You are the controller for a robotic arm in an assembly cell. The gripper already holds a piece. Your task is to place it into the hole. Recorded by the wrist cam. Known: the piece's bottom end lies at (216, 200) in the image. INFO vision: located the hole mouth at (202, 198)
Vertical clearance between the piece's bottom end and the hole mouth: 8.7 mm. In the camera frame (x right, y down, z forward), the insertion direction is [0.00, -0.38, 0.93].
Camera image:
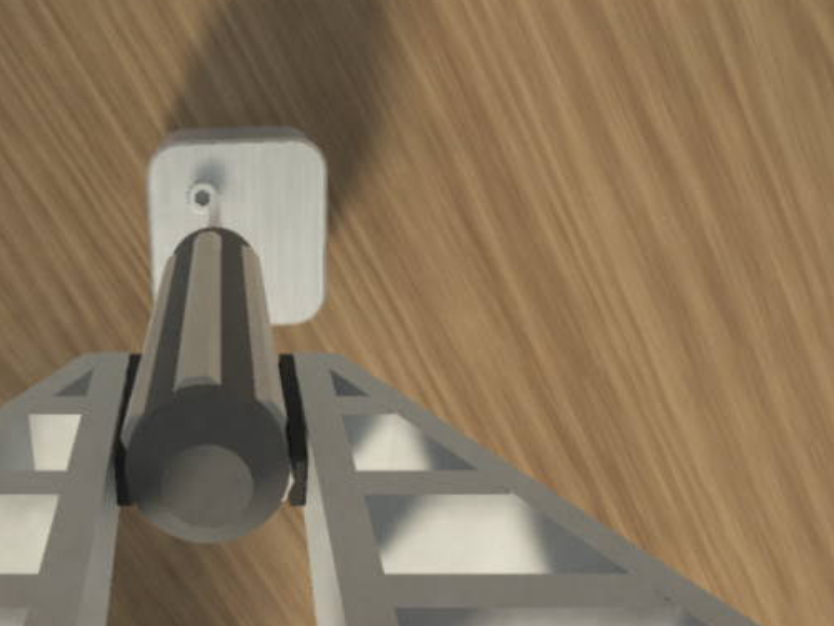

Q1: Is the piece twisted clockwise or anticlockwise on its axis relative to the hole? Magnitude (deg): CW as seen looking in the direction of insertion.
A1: Unclear from this view: somewhere between 18 degrees clockwise and 10 degrees anticlockwise. I'd look again from closer, or from another side.
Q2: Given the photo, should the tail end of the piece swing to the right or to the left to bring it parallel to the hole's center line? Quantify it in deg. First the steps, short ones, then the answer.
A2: Leading end at (216, 200)
50 mm back along its center line: (214, 250)
If it were straight, that would be at (217, 250)
The difference has a component of 3.2 px to the left
At about 6.24 px/mm, that's 3.2 / 6.24 = 0.5 mm
Its tail end leans asin(0.5 / 50) = 1° that way, so its leading end points to the right
Answer: 1 degree right
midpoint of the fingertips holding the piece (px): (211, 375)
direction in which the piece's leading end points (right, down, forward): [0.01, -0.38, 0.93]
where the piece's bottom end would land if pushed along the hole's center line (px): (216, 194)
